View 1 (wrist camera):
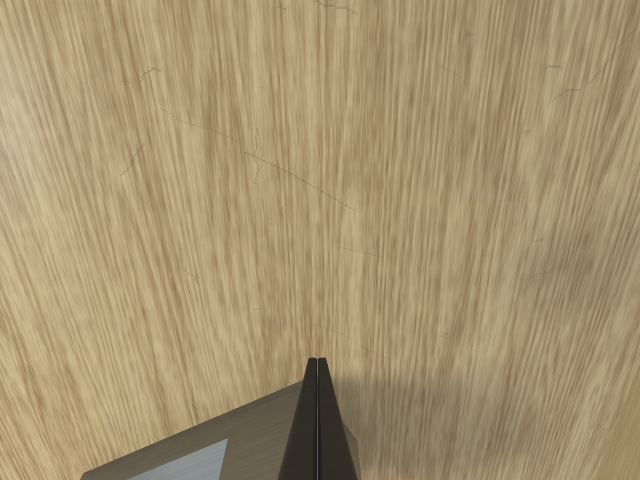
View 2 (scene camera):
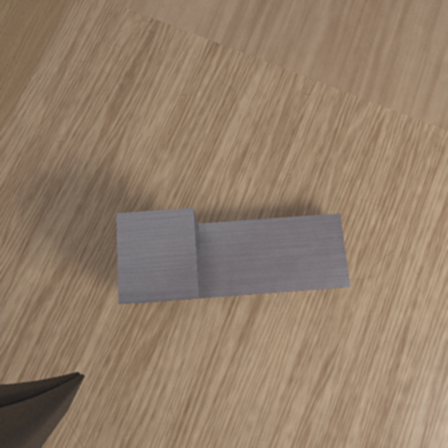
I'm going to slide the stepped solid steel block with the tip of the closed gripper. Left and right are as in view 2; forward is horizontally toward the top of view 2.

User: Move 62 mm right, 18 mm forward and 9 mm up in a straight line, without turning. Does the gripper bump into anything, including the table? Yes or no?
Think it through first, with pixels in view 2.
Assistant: Path of the gripper's tip: (73, 390) to (202, 354)
Height above the table: 50 mm to 59 mm
Nothing is in the way.
Answer: No
